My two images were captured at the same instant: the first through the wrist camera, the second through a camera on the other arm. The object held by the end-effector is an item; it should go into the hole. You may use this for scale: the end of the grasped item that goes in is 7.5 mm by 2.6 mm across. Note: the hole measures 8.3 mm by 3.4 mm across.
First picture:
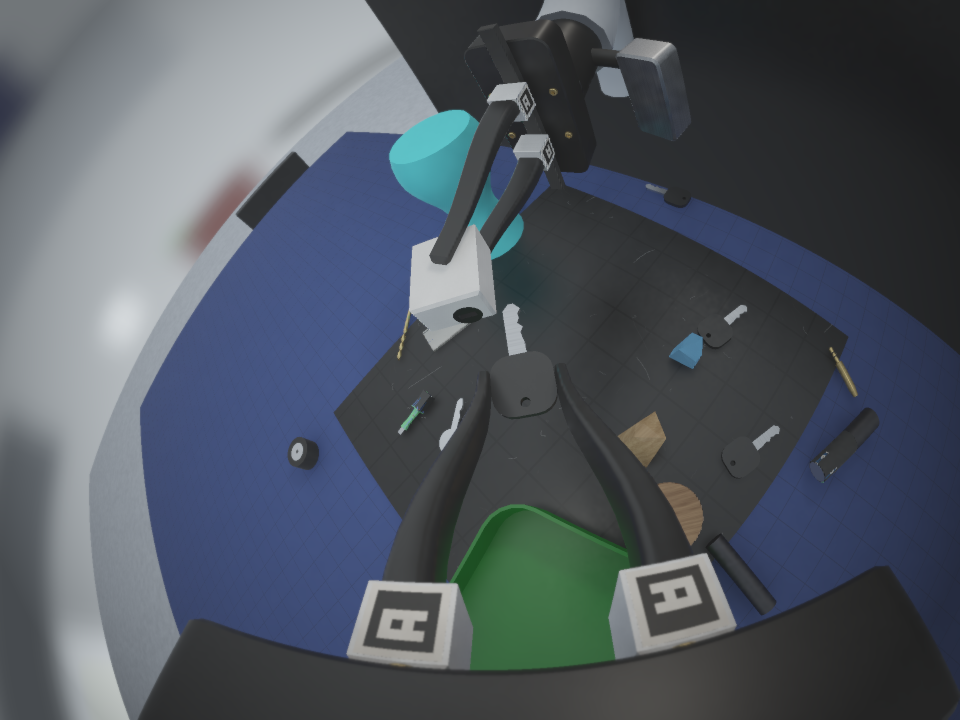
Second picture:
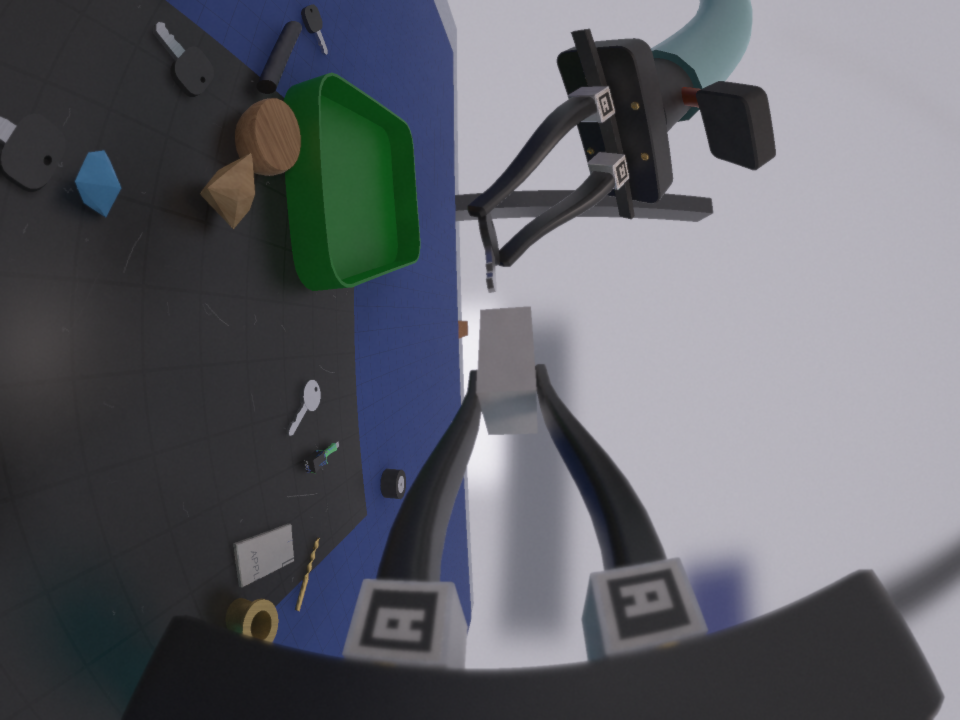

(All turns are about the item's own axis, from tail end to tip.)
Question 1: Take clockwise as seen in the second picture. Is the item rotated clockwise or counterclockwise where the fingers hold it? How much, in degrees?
7° clockwise
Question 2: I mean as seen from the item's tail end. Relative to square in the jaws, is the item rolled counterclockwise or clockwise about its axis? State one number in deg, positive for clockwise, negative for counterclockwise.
-7
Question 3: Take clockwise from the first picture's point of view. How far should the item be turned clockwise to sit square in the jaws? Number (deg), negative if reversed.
7
